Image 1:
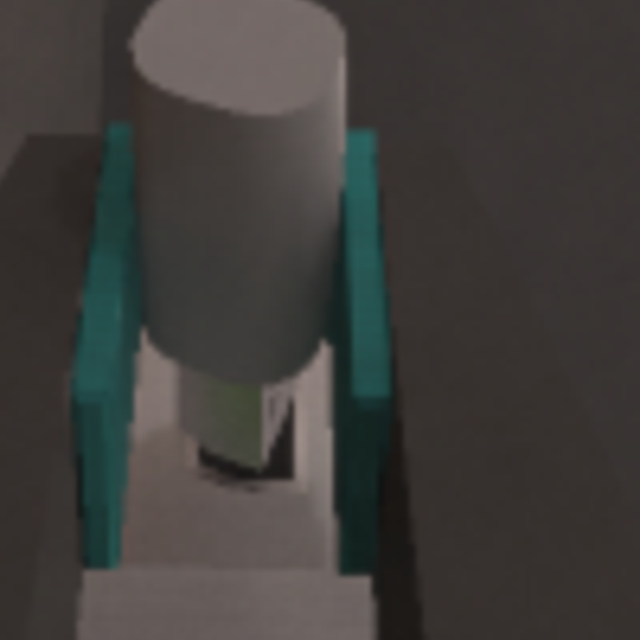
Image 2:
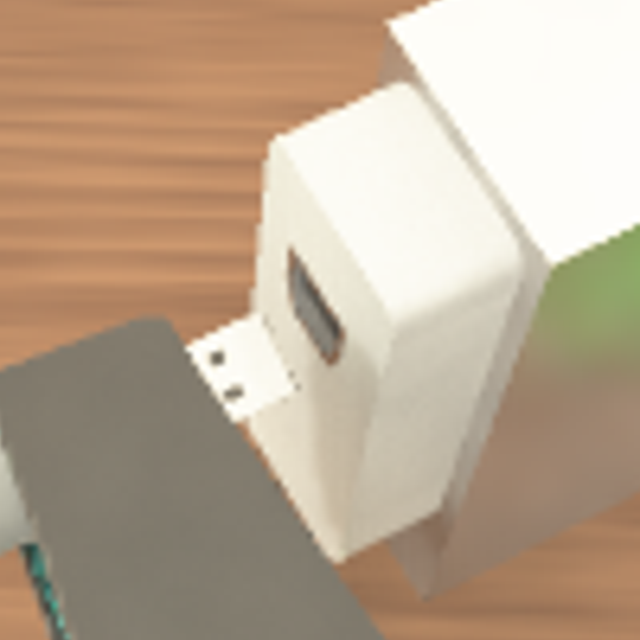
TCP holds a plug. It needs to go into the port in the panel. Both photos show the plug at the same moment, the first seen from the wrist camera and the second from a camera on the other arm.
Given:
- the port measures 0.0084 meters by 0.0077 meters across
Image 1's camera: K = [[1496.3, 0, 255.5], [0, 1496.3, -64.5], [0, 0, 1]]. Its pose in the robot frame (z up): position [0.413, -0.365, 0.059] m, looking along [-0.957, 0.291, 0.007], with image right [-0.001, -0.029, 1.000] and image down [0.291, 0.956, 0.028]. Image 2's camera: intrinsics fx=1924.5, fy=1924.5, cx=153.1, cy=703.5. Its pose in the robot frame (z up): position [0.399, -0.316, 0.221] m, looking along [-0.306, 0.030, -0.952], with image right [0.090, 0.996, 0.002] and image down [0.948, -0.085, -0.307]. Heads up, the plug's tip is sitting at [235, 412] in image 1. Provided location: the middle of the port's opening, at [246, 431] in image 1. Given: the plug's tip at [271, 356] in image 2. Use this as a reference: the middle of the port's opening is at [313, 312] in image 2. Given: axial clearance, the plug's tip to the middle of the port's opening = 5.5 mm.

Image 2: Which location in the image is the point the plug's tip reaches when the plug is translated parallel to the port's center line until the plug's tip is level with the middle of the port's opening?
[322, 332]
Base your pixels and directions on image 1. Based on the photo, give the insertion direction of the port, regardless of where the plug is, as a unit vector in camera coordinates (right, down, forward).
[-0.03, 0.77, 0.64]
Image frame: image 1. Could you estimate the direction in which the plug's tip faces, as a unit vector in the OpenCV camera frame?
[-0.02, 0.77, 0.63]
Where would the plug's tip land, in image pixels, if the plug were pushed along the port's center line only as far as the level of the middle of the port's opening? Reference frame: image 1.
[234, 451]
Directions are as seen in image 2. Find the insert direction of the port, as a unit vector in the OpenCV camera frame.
[0.88, -0.45, 0.15]
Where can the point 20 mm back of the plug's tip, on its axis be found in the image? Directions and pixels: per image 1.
[237, 244]
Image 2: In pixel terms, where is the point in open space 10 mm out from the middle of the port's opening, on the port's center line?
[220, 357]
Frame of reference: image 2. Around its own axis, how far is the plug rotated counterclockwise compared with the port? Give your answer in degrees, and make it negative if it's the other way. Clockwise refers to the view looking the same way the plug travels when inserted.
-21
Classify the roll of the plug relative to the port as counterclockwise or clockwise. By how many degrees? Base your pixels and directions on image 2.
21° clockwise
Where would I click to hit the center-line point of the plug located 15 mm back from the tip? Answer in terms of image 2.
[129, 424]
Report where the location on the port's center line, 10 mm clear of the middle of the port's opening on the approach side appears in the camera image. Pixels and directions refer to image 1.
[249, 358]
